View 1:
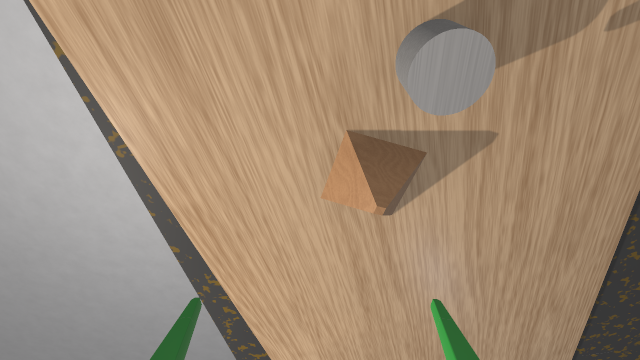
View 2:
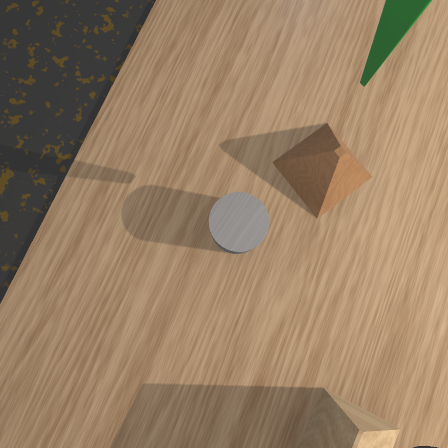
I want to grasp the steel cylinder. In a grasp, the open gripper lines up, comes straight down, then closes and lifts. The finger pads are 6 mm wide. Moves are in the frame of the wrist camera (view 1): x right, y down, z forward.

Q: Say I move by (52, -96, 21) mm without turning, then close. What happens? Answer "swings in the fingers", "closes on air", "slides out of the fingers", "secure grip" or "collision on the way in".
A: secure grip
